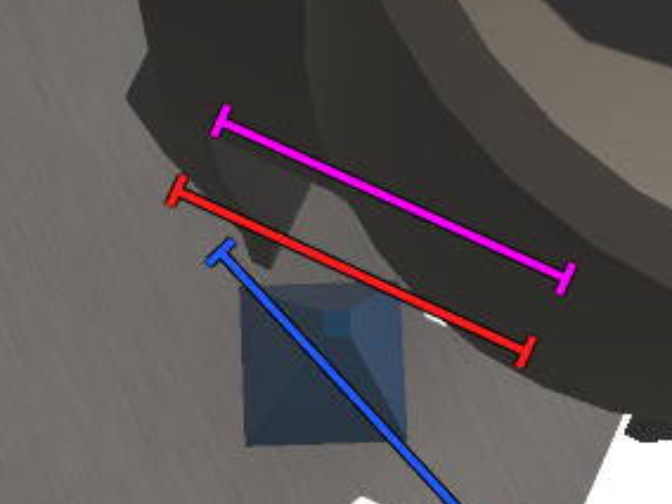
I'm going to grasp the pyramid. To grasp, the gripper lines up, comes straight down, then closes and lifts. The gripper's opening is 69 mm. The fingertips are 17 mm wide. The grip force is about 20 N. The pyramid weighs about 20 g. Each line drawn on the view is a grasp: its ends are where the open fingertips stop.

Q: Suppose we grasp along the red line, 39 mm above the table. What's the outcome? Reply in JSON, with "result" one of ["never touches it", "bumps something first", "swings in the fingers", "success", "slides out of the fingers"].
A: {"result": "slides out of the fingers"}
